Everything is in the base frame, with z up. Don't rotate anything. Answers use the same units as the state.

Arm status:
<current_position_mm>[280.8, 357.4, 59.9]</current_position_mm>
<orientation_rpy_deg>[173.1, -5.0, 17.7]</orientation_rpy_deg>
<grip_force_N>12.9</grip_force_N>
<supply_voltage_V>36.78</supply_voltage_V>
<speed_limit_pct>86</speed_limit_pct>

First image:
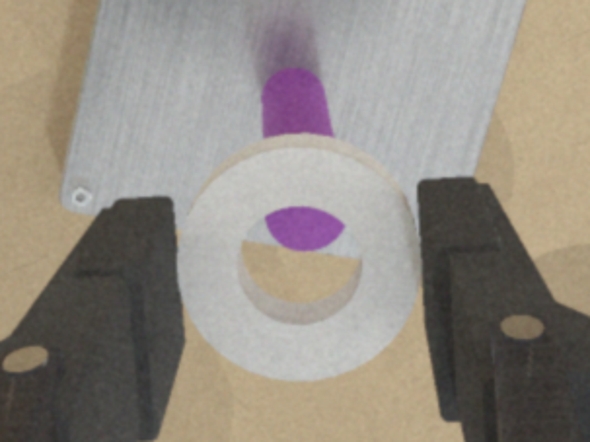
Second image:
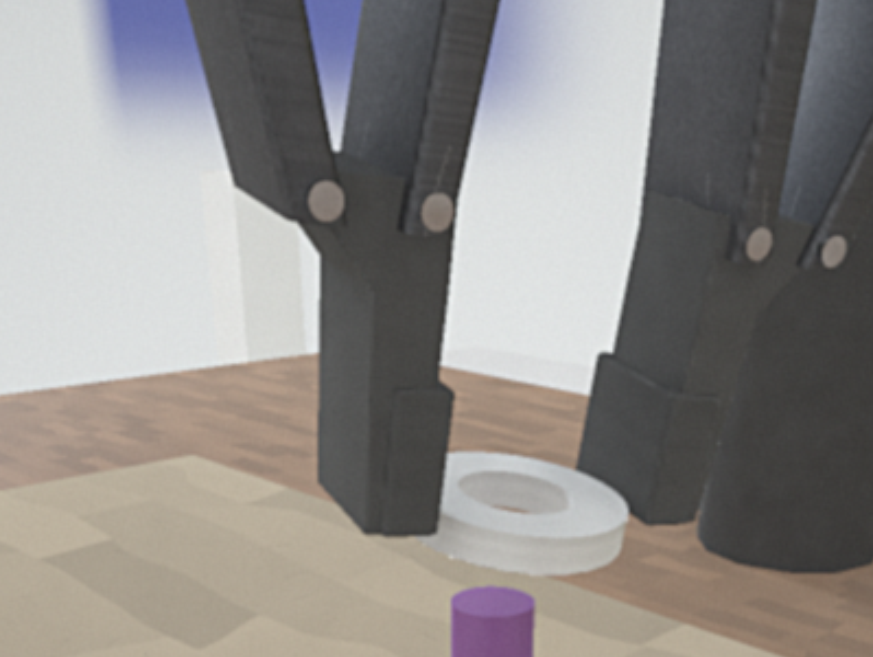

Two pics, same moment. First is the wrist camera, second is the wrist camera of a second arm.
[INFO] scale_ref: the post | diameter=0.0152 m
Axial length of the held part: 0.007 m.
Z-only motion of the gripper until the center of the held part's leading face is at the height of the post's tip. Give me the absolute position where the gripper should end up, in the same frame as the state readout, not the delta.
[280.8, 357.4, 45.9]
